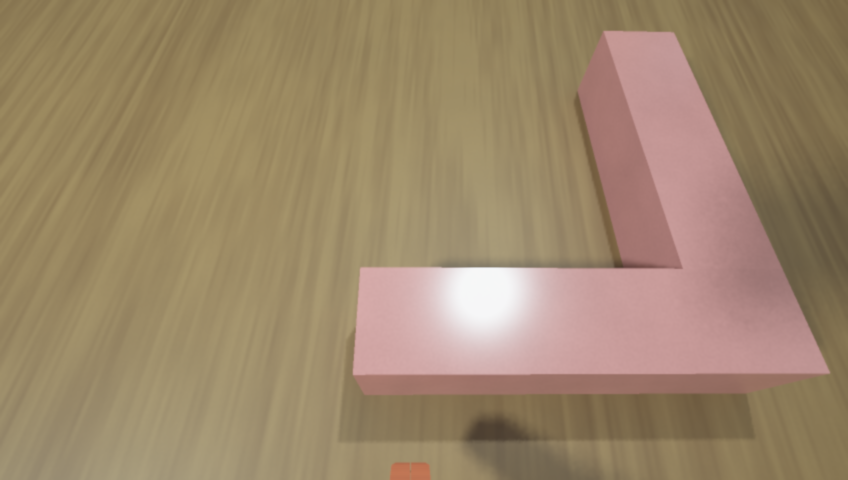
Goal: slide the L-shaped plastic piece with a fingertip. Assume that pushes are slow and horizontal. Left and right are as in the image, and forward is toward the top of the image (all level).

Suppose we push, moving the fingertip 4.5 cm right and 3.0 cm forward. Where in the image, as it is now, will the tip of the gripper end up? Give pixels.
(577, 347)

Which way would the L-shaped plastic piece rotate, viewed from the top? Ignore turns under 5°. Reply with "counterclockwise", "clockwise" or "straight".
straight

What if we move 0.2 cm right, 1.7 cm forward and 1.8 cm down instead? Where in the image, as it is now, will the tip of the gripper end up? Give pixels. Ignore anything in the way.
(419, 406)

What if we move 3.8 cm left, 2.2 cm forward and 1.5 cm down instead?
(279, 386)
